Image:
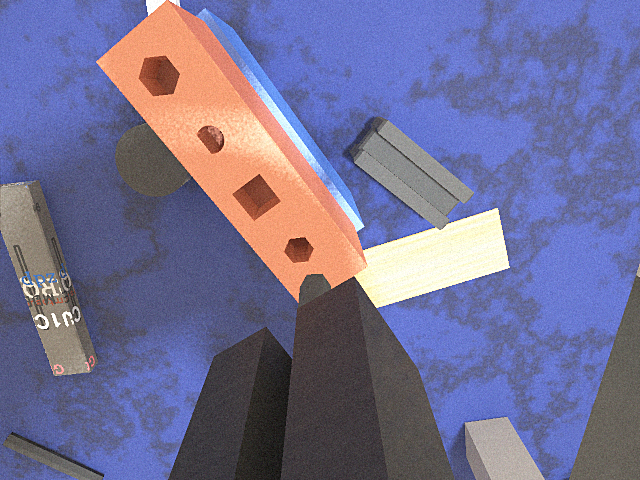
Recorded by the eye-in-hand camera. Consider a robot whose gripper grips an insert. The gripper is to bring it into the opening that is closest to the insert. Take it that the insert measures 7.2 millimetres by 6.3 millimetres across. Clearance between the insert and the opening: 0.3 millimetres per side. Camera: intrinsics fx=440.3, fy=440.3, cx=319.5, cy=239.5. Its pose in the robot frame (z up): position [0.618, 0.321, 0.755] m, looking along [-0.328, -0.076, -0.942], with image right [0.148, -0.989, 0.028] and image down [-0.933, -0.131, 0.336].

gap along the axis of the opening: 15.3 mm
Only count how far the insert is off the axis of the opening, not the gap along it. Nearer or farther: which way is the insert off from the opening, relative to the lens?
Farther
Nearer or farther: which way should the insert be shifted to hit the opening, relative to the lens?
Nearer
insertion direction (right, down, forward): [-0.03, -0.34, 0.94]
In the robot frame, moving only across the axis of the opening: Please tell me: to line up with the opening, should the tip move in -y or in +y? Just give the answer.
+y
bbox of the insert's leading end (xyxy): [300, 273, 330, 297]
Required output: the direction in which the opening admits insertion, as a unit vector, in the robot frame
[0.00, 0.00, -1.00]
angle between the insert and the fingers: 0.0°
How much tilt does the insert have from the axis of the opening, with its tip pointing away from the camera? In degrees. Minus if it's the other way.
-1.3
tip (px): (315, 285)
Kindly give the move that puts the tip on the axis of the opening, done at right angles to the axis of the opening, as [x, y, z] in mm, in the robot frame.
[2.3, 4.4, 0.0]
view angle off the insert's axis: 26.9°
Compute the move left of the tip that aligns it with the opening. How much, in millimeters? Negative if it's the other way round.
4.1
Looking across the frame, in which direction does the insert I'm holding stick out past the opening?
To the right.
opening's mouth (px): (298, 250)
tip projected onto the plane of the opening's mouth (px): (314, 260)
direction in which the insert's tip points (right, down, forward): [0.00, -0.36, 0.93]
